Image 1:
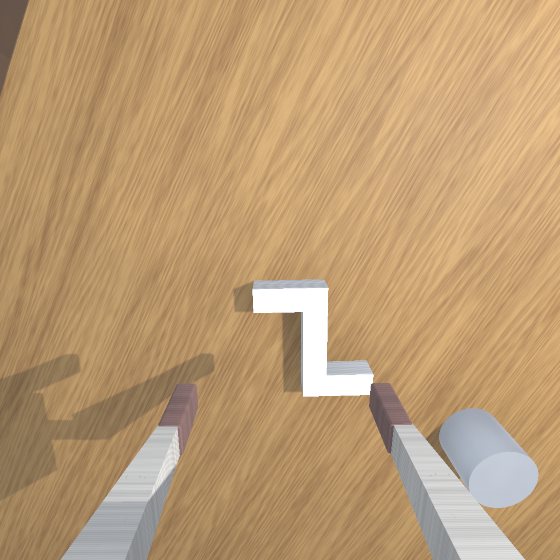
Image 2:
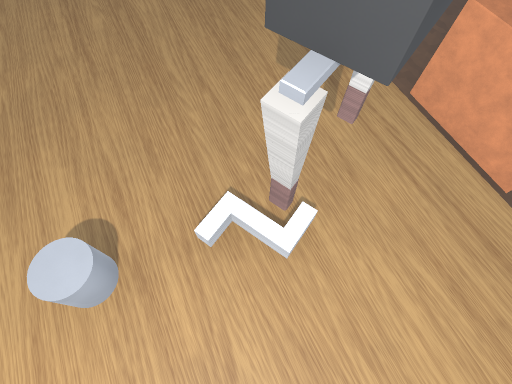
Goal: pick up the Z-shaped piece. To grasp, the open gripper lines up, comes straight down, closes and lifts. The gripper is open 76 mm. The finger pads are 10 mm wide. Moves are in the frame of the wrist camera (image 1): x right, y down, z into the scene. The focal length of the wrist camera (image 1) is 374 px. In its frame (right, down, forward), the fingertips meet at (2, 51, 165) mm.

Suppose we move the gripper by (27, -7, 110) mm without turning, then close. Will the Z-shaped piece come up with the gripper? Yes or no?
No

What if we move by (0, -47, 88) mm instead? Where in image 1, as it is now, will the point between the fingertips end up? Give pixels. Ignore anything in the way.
(282, 285)

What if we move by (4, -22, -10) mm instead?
(293, 350)

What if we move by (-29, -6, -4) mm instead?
(216, 385)

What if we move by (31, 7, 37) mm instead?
(341, 388)
